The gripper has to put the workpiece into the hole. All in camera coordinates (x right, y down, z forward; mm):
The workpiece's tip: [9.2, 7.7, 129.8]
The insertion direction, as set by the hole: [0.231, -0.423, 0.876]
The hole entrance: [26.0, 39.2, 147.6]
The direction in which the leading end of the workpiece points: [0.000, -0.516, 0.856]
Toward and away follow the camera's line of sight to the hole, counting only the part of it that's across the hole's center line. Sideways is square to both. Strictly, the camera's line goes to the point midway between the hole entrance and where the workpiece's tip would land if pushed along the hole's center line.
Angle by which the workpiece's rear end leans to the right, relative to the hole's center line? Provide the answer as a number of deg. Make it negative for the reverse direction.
13.8
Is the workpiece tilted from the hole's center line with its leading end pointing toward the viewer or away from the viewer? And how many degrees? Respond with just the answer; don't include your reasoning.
toward, 3.9 deg
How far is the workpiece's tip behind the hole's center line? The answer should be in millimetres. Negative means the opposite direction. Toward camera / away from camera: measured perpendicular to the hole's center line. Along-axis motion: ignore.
-34
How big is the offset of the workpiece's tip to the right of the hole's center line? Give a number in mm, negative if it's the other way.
-20
